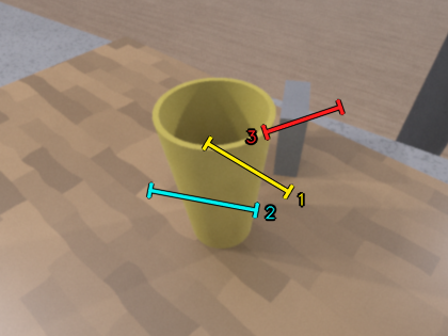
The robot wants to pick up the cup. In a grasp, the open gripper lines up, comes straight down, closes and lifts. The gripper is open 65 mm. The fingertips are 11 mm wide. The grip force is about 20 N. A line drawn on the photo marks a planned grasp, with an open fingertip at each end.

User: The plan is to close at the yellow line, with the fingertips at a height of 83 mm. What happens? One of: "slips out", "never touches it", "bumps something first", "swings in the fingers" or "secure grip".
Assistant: secure grip
